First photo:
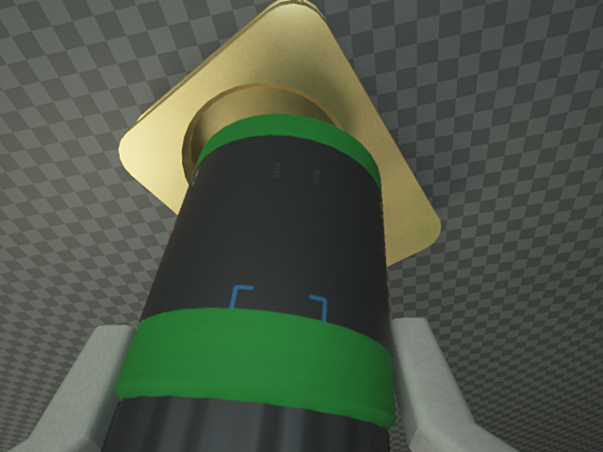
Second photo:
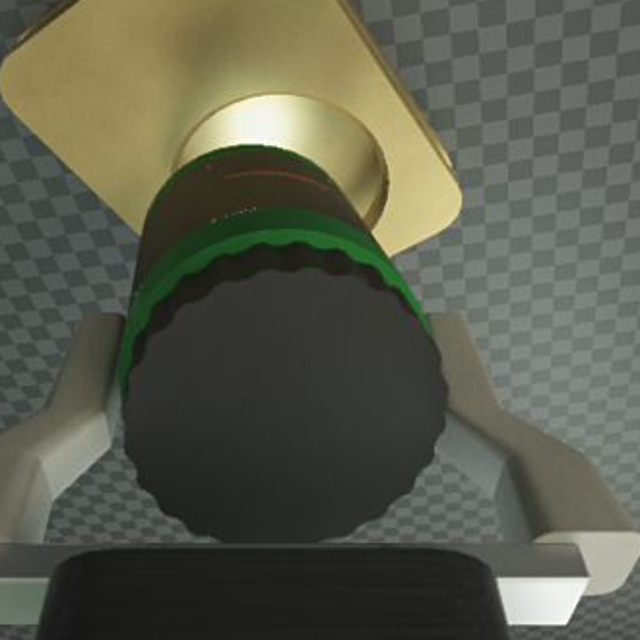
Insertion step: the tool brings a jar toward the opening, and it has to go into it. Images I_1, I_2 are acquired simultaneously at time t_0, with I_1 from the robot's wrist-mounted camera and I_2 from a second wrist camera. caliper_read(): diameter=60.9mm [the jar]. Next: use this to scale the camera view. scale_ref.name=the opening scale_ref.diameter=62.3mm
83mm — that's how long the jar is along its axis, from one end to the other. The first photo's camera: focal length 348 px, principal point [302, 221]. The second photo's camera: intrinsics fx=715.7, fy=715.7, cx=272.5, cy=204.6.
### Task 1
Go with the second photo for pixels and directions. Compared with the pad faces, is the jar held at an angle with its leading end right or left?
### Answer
Left
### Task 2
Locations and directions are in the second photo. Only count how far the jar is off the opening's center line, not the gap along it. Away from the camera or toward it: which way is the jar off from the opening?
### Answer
away
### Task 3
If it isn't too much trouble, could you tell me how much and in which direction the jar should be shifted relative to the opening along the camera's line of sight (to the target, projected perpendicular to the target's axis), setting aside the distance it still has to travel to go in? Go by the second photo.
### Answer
5.4 mm toward the camera
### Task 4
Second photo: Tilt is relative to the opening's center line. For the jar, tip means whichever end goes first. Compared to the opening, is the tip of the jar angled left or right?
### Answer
Left.
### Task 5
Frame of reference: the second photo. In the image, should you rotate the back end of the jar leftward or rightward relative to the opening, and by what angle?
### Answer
Leftward, 6°
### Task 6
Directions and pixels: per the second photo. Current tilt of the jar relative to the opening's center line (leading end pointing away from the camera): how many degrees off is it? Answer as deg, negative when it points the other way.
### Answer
17
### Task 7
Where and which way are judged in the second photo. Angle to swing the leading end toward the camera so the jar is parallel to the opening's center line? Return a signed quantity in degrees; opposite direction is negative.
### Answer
17
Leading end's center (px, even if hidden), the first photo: [289, 184]
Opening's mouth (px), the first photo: [267, 169]
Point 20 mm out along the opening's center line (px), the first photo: [264, 197]
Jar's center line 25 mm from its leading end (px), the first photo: [280, 246]
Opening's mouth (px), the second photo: [279, 190]
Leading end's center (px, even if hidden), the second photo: [249, 246]
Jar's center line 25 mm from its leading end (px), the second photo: [257, 282]
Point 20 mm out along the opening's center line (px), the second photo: [280, 231]
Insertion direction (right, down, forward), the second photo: [0.00, -0.58, 0.81]
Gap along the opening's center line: 20.2 mm
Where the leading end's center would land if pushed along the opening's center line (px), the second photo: [251, 204]
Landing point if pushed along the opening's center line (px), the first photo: [289, 157]
